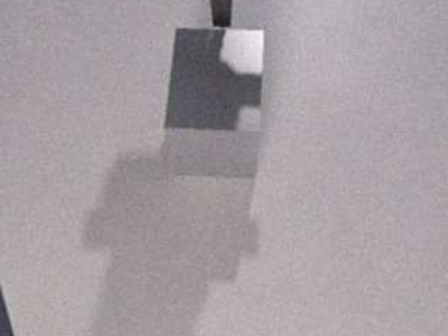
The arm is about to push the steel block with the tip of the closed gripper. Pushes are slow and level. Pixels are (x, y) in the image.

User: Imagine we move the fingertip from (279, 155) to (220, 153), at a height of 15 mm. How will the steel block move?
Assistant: It slides, and turns clockwise by about 30° (seen from above).
